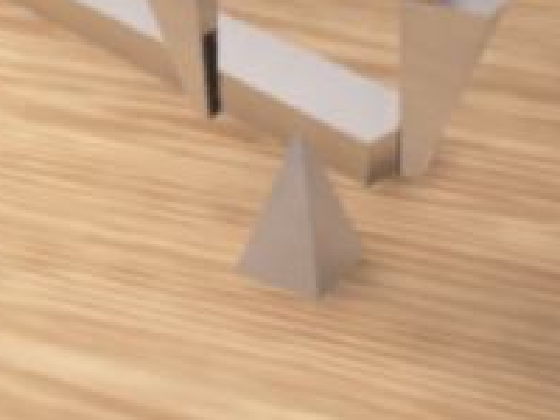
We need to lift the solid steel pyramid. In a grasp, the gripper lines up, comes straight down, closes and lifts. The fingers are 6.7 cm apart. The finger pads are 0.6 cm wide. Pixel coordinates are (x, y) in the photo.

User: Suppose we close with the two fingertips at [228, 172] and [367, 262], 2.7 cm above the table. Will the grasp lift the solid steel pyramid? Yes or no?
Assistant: No
